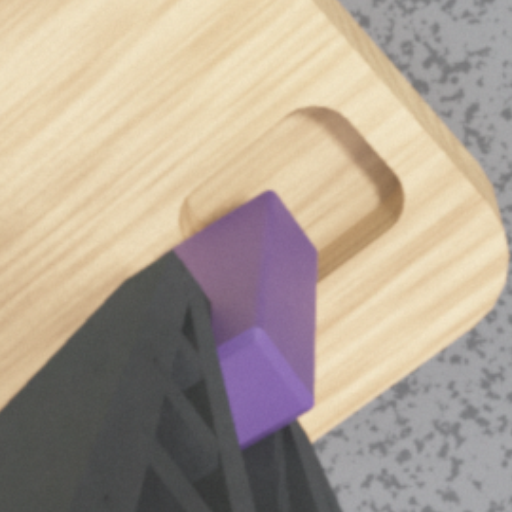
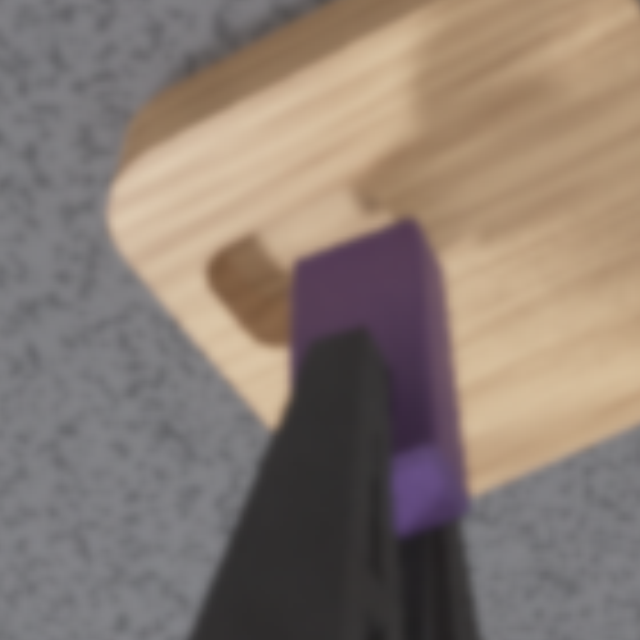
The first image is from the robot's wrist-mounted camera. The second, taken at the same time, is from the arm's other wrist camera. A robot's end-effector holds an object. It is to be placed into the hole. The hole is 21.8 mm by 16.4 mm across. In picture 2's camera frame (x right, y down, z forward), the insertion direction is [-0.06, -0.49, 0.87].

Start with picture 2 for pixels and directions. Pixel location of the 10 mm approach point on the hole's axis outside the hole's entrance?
(313, 334)
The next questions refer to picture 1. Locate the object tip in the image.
(238, 252)
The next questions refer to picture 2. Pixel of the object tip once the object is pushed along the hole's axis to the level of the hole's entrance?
(368, 249)
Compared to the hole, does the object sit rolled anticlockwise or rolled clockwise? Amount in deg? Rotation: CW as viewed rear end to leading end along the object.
clockwise, 6.5°
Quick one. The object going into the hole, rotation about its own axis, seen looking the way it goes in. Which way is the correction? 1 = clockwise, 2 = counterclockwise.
2
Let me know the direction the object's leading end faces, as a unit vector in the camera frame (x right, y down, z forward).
[-0.05, -0.49, 0.87]
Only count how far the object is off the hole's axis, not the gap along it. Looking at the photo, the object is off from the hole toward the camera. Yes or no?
Yes
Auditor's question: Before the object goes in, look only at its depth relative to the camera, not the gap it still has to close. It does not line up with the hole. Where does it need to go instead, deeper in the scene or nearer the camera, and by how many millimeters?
Deeper in the scene, 2.9 mm
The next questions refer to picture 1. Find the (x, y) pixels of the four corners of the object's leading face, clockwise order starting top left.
(169, 256), (269, 194), (309, 249), (208, 310)
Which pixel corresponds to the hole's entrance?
(290, 209)
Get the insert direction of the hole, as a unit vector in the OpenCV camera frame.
[0.08, -0.33, 0.94]
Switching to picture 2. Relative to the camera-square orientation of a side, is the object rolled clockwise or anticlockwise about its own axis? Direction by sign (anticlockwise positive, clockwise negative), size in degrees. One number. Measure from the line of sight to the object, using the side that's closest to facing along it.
21.6
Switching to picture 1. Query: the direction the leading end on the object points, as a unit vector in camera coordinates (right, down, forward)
[0.07, -0.32, 0.94]
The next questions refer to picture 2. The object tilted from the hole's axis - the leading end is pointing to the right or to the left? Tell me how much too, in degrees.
right, 0.5°
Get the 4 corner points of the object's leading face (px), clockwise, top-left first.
(300, 258), (410, 217), (436, 267), (328, 306)
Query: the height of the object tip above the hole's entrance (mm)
2.2 mm
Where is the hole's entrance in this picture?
(313, 272)
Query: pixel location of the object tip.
(368, 262)
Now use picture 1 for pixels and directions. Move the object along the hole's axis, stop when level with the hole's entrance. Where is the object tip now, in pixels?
(240, 244)
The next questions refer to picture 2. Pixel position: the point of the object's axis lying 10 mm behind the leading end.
(371, 325)
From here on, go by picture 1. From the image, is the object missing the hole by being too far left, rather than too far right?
Yes
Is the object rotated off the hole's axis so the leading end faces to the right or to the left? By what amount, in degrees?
left, 0.4°
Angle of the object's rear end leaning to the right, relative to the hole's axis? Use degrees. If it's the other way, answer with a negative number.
0.4
